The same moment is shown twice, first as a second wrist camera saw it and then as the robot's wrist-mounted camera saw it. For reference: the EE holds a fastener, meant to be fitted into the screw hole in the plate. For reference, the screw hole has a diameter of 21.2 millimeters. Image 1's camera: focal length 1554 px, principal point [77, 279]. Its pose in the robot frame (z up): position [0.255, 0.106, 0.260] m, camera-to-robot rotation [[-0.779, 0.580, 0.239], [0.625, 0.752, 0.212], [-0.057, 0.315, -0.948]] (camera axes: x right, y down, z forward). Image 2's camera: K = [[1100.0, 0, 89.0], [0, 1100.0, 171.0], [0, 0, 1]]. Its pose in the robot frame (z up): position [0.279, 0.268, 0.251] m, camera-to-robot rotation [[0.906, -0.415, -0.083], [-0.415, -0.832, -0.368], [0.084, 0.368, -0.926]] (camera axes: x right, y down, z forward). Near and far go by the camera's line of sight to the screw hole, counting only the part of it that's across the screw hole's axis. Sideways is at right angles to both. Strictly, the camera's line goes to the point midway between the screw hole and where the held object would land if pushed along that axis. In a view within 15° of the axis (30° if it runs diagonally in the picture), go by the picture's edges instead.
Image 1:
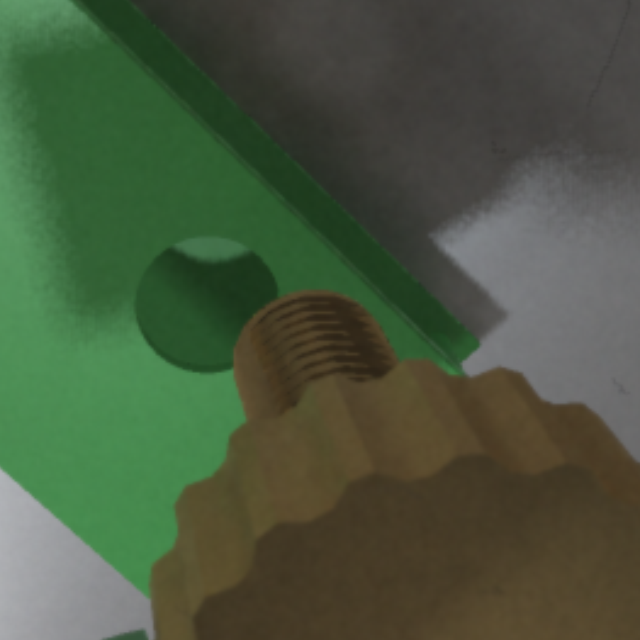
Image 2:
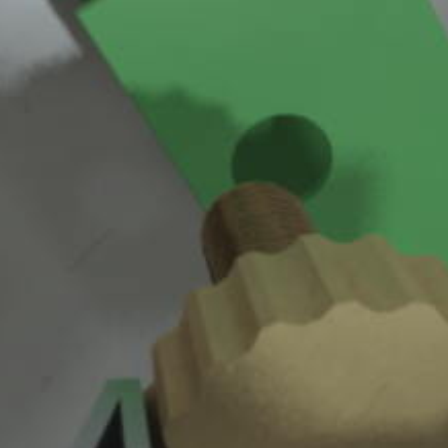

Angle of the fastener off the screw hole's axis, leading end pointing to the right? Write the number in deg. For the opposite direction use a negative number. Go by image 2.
2
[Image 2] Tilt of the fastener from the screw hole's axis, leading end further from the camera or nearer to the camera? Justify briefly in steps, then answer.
Leading end at [254, 230]
50 mm back along its center line: [312, 372]
If it were straight, that would be at [335, 383]
The difference has a component of 20.5 px nearer to the camera
At about 6.14 px/mm, that's 20.5 / 6.14 = 3.3 mm
Its tail end leans asin(3.3 / 50) = 4° that way, so its leading end points further from the camera
Answer: Further
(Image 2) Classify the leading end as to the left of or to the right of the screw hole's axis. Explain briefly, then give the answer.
Leading end at [254, 230], screw hole at [281, 162]
Gap along the axis ≈ 30.7 mm
Pushed straight in, it lands at [220, 168]
Its miss has a component of 55.2 px to the left
Scale that way ≈ 4.91 px/mm
Offset = 55.2 / 4.91 = 11.2 mm
Answer: Left
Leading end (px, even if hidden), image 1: [309, 358]
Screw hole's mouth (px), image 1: [207, 306]
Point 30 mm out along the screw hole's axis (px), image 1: [212, 383]
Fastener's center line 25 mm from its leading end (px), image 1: [345, 444]
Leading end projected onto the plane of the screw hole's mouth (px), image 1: [291, 282]
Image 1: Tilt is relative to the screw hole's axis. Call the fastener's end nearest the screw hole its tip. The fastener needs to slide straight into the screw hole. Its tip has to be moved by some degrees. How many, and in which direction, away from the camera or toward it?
2 degrees, away from the camera.
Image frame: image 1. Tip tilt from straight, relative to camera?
2° toward the camera.
